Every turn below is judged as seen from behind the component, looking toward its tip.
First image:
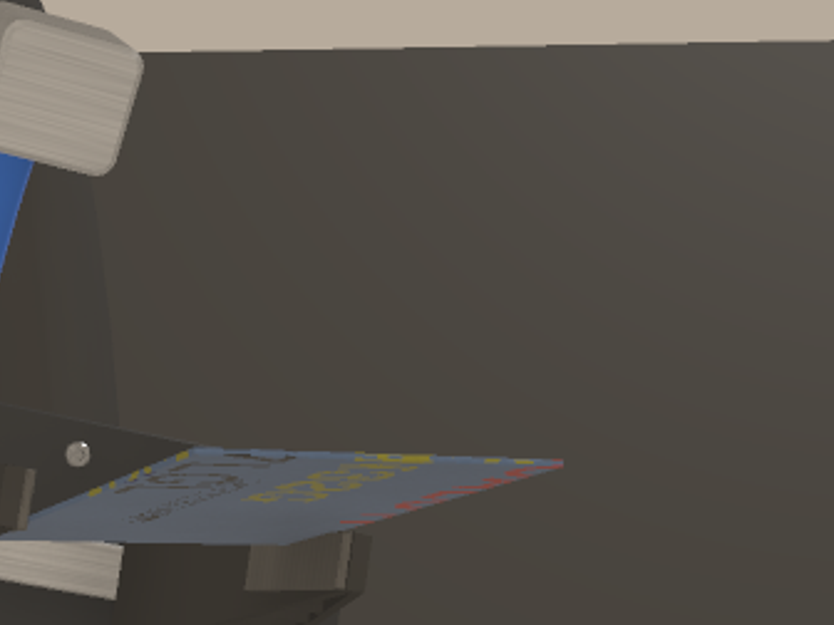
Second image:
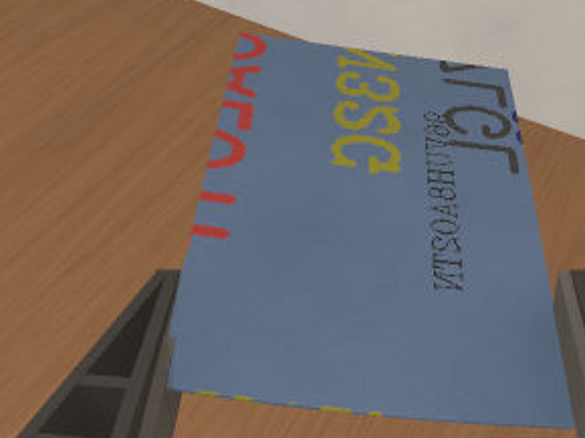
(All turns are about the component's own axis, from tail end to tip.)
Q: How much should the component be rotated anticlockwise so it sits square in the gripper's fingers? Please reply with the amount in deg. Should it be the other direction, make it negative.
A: 9
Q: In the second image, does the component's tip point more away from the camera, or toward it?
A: Away
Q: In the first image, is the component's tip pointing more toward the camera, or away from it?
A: Toward
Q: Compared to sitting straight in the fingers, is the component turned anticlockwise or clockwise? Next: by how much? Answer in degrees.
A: Clockwise, 9°
